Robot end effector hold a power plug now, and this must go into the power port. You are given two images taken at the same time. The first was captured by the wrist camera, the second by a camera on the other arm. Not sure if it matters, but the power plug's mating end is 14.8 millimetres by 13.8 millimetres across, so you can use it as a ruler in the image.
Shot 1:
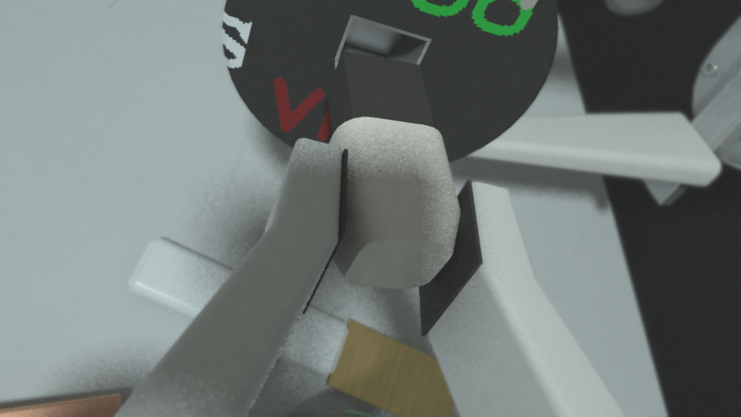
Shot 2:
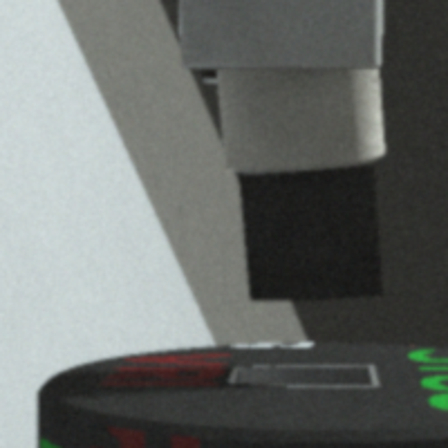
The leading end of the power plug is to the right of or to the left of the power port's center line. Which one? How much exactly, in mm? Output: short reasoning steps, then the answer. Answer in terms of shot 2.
Tip at (315, 285), power port at (304, 375)
Gap along the axis ≈ 10.0 mm
Pushed straight in, it lands at (315, 372)
Its miss has a component of 11.4 px right
Scale that way ≈ 8.74 px/mm
Offset = 11.4 / 8.74 = 1.3 mm
=> right, 1.3 mm
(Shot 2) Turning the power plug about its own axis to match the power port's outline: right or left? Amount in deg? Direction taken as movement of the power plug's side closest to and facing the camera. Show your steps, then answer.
Across its tip, its midline runs from (251, 290) to (380, 280)
Matched to the power port, that would run from (251, 290) to (380, 280)
So it's rolled about 0°
=> 0°
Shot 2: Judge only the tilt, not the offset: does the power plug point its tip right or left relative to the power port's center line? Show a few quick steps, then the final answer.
Tip at (315, 285)
20 mm back along its center line: (301, 113)
If it were straight, that would be at (316, 111)
The difference has a component of 14.5 px left
At about 8.81 px/mm, that's 14.5 / 8.81 = 1.6 mm
Its tail end leans asin(1.6 / 20) = 5° that way, so its tip points right
=> right
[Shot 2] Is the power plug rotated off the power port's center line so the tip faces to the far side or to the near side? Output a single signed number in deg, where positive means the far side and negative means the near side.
9
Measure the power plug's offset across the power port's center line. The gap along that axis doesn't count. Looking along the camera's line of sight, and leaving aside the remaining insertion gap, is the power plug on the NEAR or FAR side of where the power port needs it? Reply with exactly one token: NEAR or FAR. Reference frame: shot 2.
FAR
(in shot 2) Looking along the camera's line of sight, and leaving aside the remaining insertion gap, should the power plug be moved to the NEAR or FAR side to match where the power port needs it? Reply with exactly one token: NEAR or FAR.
NEAR
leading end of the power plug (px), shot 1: (367, 88)
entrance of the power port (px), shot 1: (376, 63)
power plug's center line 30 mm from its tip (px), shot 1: (392, 231)
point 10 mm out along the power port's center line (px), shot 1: (377, 96)
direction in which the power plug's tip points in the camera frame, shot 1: [-0.13, -0.82, 0.56]
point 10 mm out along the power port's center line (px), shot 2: (304, 287)
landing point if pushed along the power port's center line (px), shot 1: (367, 54)
